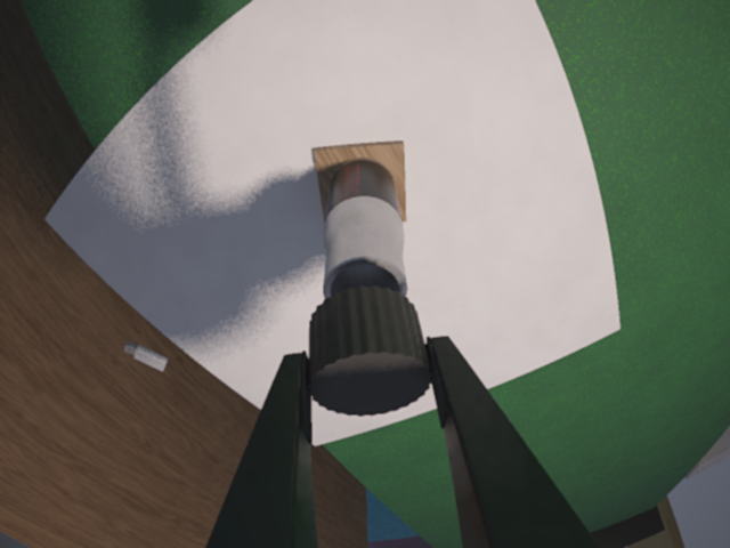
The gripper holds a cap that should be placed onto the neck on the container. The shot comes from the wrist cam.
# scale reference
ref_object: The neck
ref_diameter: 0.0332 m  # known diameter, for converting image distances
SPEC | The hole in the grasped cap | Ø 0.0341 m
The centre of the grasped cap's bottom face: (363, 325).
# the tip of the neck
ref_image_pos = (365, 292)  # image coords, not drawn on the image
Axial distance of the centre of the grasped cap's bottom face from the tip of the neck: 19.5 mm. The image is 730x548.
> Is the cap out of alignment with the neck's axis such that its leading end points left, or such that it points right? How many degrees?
Left, 4°

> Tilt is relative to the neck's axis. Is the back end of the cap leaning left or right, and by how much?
Right, 4°

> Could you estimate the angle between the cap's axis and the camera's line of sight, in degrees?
50°

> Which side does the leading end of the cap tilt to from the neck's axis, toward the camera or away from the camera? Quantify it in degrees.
Toward, 5°

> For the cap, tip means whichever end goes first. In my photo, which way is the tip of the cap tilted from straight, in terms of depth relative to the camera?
Toward the camera

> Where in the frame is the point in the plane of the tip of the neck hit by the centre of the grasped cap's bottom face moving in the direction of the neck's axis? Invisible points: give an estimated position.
(363, 289)

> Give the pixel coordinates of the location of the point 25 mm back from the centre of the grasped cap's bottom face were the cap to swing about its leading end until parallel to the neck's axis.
(365, 383)

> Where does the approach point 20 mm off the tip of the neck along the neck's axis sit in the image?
(366, 329)

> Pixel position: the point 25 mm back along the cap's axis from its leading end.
(371, 386)

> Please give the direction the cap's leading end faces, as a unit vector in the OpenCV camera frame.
[-0.09, -0.68, 0.73]

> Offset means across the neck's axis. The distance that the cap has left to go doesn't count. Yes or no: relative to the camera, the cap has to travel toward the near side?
No

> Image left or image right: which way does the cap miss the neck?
Image left

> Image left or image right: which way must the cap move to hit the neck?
Image right

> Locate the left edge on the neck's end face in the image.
(324, 293)
